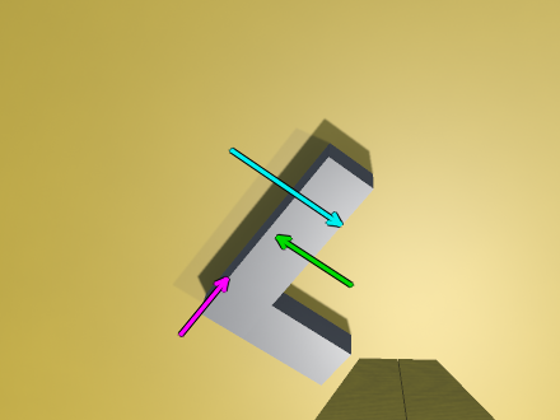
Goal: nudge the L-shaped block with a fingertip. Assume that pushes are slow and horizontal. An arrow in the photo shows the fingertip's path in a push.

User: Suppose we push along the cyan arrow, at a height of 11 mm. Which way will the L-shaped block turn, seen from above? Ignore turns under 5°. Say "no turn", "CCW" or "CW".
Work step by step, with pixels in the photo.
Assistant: The push goes from [231, 150] to [339, 224].
In the photo, it goes mostly right.
The center of mass is at [289, 275].
The push's line passes above the center of mass.
Pushing right, above the center of mass, turns it clockwise.
Answer: CW
